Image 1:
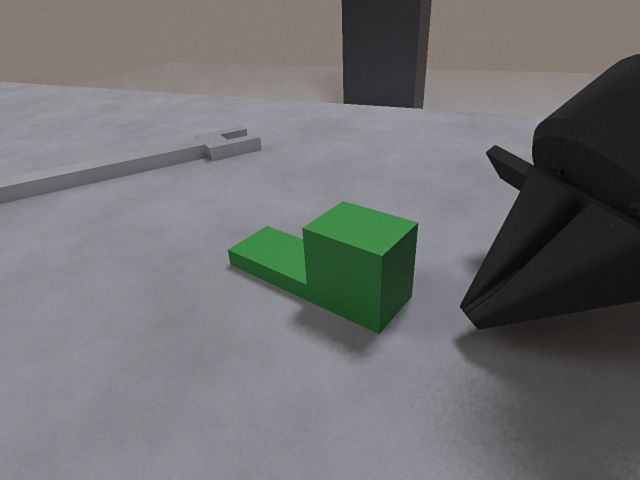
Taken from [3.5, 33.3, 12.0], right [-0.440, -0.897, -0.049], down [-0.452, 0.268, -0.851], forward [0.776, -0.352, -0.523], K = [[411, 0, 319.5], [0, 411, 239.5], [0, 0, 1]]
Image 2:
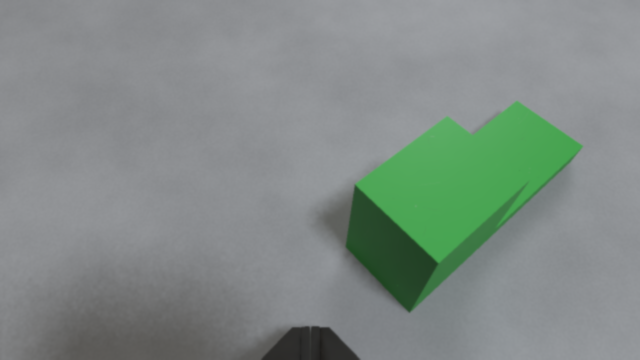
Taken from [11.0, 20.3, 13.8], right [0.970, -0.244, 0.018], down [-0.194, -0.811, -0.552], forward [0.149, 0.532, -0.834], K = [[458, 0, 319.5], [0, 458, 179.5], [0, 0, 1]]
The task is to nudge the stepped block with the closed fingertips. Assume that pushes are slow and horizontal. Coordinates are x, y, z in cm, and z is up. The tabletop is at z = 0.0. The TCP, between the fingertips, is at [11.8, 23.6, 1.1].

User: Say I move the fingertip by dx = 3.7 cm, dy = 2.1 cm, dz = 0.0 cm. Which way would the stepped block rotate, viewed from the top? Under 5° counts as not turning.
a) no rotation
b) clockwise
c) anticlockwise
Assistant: a

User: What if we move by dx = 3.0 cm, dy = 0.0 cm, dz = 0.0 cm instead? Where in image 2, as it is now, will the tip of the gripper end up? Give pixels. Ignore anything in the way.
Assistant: [414, 307]

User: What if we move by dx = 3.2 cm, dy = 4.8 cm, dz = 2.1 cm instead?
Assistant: [377, 129]
